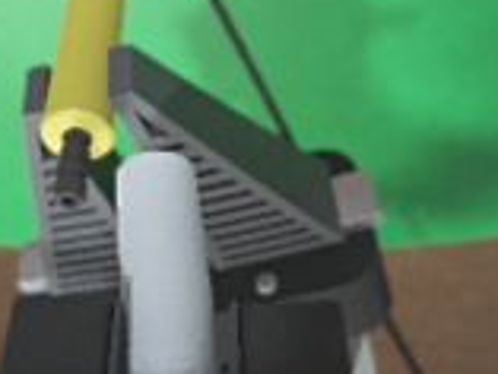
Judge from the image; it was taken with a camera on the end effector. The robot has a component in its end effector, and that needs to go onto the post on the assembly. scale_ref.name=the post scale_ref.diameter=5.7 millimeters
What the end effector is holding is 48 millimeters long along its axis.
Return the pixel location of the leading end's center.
(156, 174)
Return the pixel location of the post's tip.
(68, 201)
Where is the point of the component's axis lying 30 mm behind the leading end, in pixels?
(171, 350)
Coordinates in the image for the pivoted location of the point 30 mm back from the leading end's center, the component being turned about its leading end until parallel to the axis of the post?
(154, 348)
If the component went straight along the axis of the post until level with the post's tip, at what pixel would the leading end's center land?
(156, 169)
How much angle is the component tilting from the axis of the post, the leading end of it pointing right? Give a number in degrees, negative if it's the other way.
-4
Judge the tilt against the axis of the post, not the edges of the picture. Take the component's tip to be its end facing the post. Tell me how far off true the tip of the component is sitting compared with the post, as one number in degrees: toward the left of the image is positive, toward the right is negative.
4°
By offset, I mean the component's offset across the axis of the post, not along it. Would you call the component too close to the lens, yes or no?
Yes
